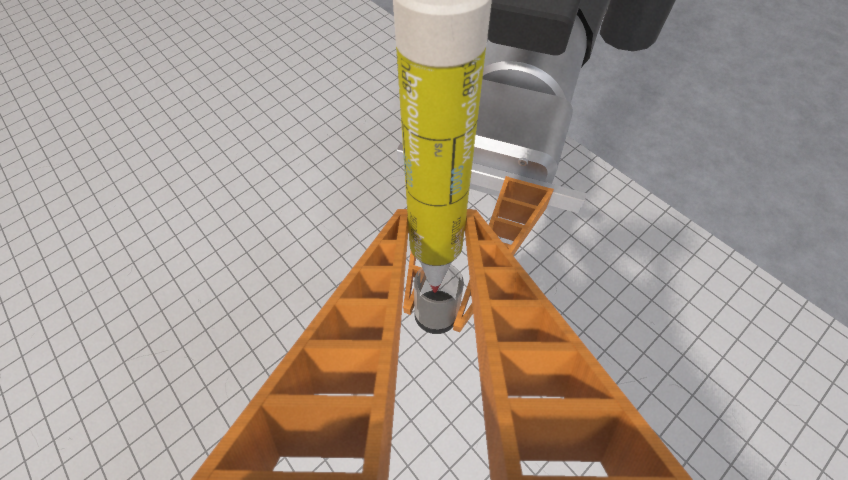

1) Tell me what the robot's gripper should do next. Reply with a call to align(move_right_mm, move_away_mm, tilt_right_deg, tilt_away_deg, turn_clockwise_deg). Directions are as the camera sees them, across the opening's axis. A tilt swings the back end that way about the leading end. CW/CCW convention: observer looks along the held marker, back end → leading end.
align(1.4, 6.7, 1, 1, 0)
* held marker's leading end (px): [435, 290]
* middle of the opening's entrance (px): [439, 281]
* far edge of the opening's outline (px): [440, 263]
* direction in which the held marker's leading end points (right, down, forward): [0.01, 0.58, 0.82]
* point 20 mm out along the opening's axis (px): [441, 254]
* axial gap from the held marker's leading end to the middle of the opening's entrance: 0.4 cm
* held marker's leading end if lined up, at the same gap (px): [439, 276]
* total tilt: 2.1°
